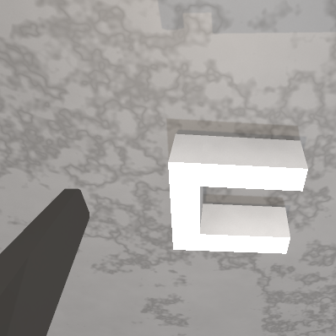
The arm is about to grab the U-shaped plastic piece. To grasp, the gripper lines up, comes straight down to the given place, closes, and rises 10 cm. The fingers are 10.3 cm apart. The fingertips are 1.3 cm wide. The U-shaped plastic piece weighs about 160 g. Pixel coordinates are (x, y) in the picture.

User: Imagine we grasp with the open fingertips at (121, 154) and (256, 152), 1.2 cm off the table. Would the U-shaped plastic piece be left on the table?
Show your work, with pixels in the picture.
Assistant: Way in: a finger hits the U-shaped plastic piece at (262, 166).
Answer: Yes
